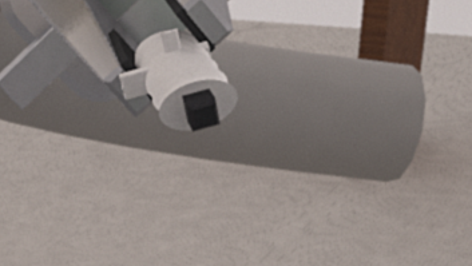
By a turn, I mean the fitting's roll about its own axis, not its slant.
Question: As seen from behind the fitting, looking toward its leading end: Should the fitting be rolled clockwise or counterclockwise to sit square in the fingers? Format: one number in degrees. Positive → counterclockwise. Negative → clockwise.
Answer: -28

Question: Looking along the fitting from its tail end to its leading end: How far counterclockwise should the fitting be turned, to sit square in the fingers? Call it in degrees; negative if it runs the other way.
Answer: -28
